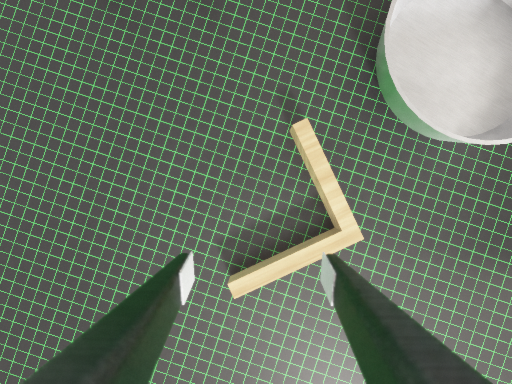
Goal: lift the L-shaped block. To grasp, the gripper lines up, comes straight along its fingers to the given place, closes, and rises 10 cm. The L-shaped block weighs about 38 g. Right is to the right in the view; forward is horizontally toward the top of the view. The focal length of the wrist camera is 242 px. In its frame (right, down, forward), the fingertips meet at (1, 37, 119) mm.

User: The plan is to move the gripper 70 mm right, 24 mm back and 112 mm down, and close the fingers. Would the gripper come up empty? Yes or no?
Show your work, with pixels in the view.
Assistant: Open fingertips: (297, 256) and (363, 256)
Their height above the table: -4 mm
Way in: a finger hits the L-shaped block at (297, 269).
Answer: Yes
